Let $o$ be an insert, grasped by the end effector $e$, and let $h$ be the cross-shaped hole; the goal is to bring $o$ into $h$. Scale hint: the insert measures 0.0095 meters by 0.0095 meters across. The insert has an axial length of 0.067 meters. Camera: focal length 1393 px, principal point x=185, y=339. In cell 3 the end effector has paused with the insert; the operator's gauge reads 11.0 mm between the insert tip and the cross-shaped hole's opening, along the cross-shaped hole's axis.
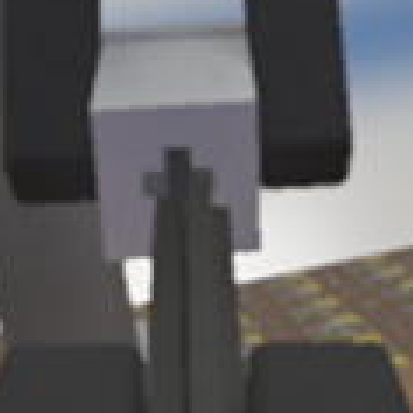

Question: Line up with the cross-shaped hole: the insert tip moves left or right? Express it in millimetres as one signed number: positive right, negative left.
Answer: -1.6
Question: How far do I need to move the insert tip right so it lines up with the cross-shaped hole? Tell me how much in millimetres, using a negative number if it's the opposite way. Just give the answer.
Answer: -1.6
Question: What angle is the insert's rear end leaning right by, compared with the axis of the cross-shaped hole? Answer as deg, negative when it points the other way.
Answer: 0
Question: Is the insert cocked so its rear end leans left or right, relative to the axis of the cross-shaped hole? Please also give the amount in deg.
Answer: 0 degrees
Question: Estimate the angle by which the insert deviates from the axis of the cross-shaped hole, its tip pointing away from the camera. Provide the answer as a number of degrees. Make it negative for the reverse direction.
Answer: 0
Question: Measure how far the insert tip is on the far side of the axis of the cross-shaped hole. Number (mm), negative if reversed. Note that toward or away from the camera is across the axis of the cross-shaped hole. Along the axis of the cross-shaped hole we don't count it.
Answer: -0.1
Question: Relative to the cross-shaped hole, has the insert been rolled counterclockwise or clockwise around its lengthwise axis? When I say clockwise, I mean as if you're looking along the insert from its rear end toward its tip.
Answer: Clockwise
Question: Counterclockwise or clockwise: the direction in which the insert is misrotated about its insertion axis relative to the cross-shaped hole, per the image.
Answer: clockwise
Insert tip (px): x=191, y=212
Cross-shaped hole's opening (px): x=178, y=182
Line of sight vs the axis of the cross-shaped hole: 20 degrees
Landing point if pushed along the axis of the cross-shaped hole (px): x=190, y=182
